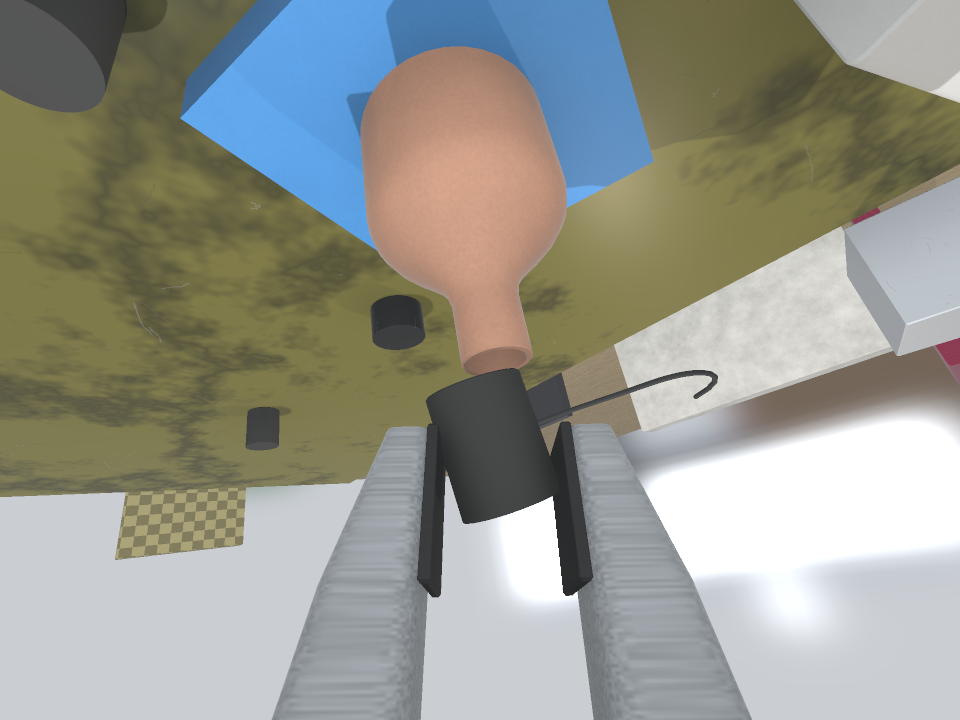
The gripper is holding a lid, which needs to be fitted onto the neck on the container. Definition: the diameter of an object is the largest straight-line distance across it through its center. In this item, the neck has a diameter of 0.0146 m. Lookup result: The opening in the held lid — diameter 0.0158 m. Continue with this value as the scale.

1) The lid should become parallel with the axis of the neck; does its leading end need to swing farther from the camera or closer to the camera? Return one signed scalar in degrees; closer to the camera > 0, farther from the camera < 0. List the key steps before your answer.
If it were straight, the lid would be seen about 69° from end-on
It's seen about 81° from end-on
Its back end leans 81 - 69 = 12° farther from the camera, so its leading end points closer to the camera
=> -12
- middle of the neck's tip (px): (497, 362)
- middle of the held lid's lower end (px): (472, 385)
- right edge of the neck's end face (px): (533, 355)
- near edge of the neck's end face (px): (496, 347)
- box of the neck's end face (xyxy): [462, 345, 533, 376]
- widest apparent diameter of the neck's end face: 72 px
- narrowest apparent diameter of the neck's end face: 28 px
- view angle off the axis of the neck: 67 deg
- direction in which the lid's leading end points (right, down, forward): [-0.32, -0.93, 0.20]
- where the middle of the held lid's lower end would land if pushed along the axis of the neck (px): (469, 370)
